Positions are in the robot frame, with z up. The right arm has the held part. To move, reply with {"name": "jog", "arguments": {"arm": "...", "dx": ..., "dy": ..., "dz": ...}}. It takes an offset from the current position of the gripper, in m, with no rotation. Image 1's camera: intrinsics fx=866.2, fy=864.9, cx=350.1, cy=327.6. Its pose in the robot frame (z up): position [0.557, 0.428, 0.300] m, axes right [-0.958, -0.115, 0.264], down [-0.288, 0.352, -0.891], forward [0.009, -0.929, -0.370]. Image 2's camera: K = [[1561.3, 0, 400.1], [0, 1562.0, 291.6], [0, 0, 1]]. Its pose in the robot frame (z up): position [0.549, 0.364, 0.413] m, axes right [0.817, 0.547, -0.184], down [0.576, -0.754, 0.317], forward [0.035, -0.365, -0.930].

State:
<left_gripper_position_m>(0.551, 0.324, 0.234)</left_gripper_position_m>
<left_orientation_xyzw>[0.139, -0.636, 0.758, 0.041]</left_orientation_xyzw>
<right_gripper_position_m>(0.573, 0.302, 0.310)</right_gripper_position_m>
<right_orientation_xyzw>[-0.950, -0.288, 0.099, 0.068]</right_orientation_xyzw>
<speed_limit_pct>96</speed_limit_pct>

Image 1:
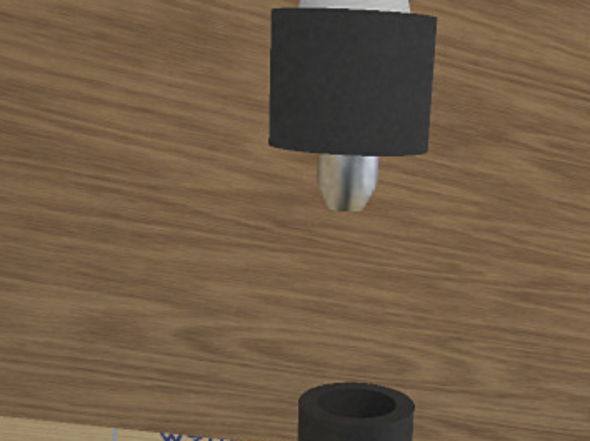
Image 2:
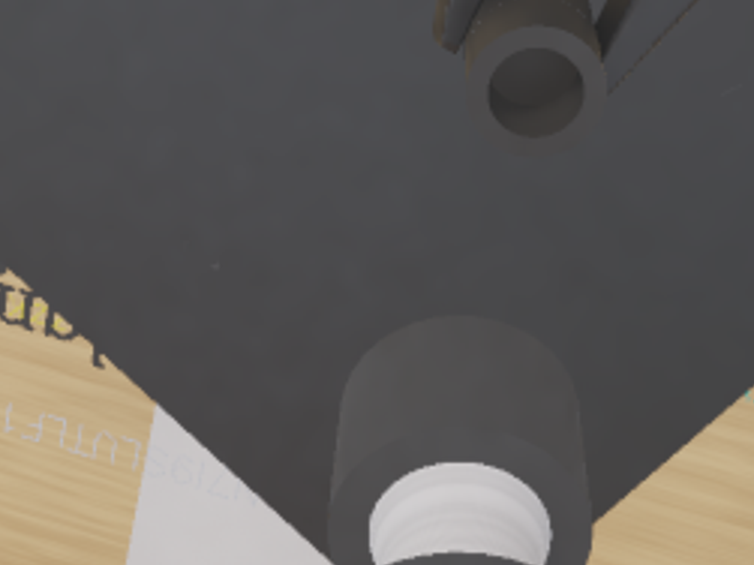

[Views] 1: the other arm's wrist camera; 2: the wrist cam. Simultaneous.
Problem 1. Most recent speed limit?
96%
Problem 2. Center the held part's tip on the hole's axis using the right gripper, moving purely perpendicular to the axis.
{"name": "jog", "arguments": {"arm": "right", "dx": -0.004, "dy": 0.022, "dz": 0.003}}
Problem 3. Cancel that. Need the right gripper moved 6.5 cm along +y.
{"name": "jog", "arguments": {"arm": "right", "dx": 0.000, "dy": 0.065, "dz": 0.000}}
